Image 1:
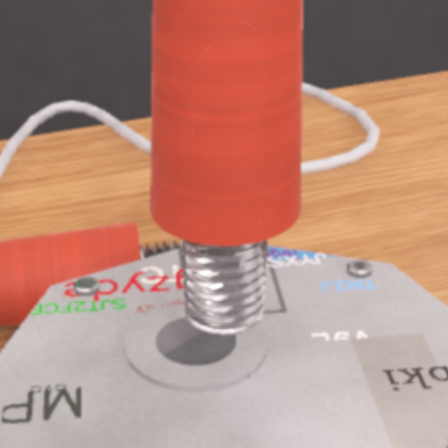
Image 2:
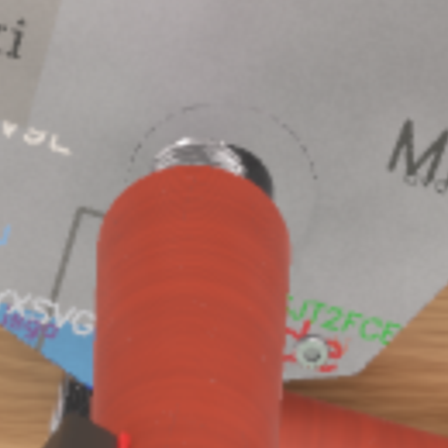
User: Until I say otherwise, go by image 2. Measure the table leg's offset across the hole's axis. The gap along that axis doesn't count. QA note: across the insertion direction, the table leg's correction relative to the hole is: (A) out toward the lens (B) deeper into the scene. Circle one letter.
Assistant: B
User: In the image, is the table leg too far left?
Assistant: Yes
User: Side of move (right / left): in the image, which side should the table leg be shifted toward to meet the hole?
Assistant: Right
